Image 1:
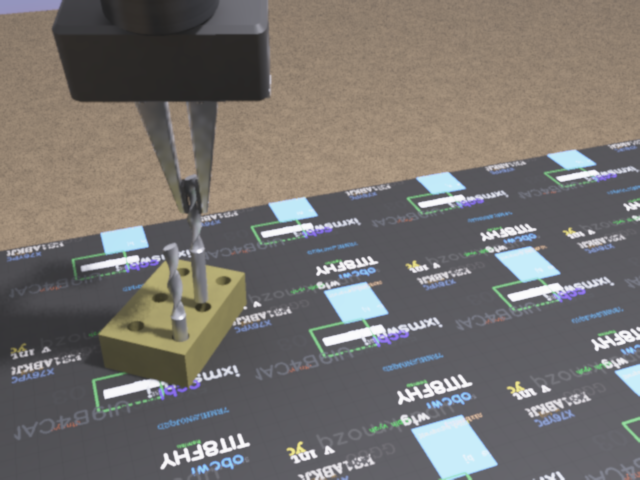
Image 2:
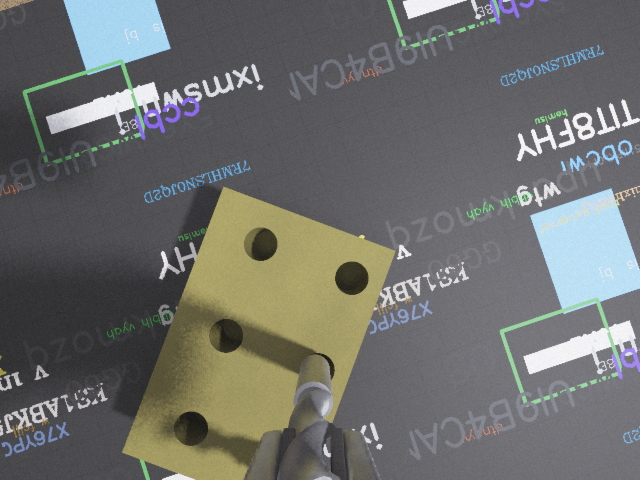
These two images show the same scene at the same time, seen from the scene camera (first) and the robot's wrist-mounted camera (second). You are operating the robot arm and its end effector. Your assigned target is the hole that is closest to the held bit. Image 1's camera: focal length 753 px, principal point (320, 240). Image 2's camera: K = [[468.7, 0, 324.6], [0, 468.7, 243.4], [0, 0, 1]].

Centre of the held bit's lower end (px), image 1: (201, 300)
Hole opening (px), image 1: (203, 307)
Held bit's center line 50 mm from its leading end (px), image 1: (196, 244)
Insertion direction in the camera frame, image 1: [-0.01, 0.84, 0.54]
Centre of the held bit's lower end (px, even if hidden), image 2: (314, 368)
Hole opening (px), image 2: (317, 370)
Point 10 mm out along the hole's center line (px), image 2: (317, 376)
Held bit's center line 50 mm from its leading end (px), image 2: (313, 406)
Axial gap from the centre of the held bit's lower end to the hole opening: 0.5 cm
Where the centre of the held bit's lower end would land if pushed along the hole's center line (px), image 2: (315, 365)
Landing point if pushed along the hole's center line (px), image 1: (202, 305)

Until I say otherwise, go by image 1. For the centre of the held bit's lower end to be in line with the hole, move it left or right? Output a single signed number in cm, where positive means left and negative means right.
-0.1

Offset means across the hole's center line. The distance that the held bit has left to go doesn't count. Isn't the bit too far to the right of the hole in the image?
No

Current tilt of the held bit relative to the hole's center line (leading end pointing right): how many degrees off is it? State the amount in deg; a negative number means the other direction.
0

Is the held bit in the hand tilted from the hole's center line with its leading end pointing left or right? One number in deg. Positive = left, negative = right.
0

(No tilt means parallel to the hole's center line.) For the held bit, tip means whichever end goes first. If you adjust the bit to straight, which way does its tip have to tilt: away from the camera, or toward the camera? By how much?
Away from the camera, 2 degrees

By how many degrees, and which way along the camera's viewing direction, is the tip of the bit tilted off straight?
2° toward the camera

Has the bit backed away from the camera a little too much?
Yes

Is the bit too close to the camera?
No.

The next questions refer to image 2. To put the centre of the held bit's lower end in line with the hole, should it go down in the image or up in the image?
Down
